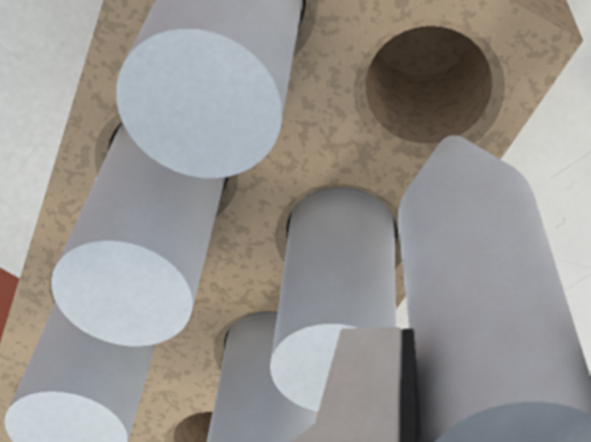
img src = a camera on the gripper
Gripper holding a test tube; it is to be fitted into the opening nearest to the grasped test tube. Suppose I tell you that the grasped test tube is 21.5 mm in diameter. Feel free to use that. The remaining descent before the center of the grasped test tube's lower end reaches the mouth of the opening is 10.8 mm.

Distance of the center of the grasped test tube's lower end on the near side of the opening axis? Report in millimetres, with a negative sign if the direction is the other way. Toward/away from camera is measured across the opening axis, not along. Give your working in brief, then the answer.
Tip at (453, 149), opening at (429, 92)
Gap along the axis ≈ 10.8 mm
Pushed straight in, it lands at (449, 118)
Its miss has a component of 27.8 px to the far side
Scale that way ≈ 5.06 px/mm
Offset = 27.8 / 5.06 = 5.5 mm
Final answer: -5.5

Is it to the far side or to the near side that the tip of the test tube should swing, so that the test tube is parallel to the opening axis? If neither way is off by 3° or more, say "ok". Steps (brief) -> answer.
Tip at (453, 149)
50 mm back along its center line: (495, 353)
If it were straight, that would be at (477, 349)
The difference has a component of 6.7 px to the far side
At about 5.54 px/mm, that's 6.7 / 5.54 = 1.2 mm
Its rear end leans asin(1.2 / 50) = 1° that way, so its tip points to the near side
Final answer: ok

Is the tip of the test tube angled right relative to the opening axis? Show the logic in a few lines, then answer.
Tip at (453, 149)
50 mm back along its center line: (495, 353)
If it were straight, that would be at (477, 349)
The difference has a component of 17.4 px right
At about 7.77 px/mm, that's 17.4 / 7.77 = 2.2 mm
Its rear end leans asin(2.2 / 50) = 3° that way, so its tip points left
Final answer: No

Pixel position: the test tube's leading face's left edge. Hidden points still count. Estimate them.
(437, 151)

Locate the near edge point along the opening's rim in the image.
(422, 31)

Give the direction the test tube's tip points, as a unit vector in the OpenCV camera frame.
[-0.06, -0.68, 0.73]

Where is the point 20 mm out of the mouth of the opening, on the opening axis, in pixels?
(434, 151)
